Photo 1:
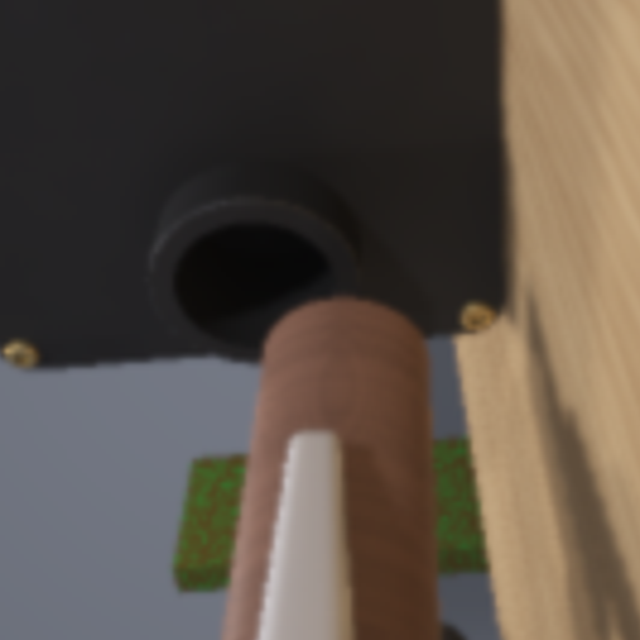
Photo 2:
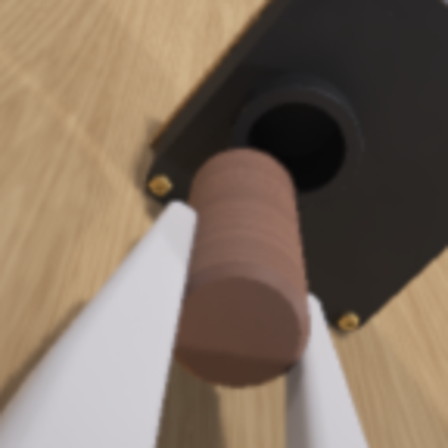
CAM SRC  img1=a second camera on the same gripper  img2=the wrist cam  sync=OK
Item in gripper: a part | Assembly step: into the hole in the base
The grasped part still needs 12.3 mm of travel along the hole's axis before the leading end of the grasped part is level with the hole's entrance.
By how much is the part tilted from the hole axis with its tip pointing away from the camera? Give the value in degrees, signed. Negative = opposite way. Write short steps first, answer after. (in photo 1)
If it were straight, the part would be seen about 42° from end-on
It's seen about 43° from end-on
Its tail end leans 43 - 42 = 1° farther from the camera, so its tip points closer to the camera
So: -1

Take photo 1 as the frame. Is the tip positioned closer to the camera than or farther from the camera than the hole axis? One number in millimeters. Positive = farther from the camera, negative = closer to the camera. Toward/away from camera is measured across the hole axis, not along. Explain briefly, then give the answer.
Photo 1: tip at (347, 353), hole at (255, 287)
Photo 2: tip at (242, 194), hole at (295, 149)
Let g be the gap along the axis, d the offset away from photo 1's camera, and s the offset to the right in photo 1
s ≈ 16.2 mm
In photo 1 it looks 9.6 mm out along the axis: 0.63 g + 0.78 d - 0.05 s = 9.6
In photo 2 it looks 10.9 mm out along the axis: 0.4 g - 0.74 d + 0.54 s = 10.9
Solving: g = 12.1 mm, d = 3.6 mm
So: 3.6
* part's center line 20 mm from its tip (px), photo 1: (342, 443)
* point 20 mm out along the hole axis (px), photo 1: (247, 366)
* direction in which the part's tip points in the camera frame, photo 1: [0.05, -0.59, 0.80]
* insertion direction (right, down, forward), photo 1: [0.00, -0.58, 0.81]
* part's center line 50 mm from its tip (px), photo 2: (238, 300)
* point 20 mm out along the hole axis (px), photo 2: (297, 181)
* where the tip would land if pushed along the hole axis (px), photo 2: (244, 175)
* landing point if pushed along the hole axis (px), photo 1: (346, 306)

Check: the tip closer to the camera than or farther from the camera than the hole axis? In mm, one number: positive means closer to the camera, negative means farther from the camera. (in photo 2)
-8.0

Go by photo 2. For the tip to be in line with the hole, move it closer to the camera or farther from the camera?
closer
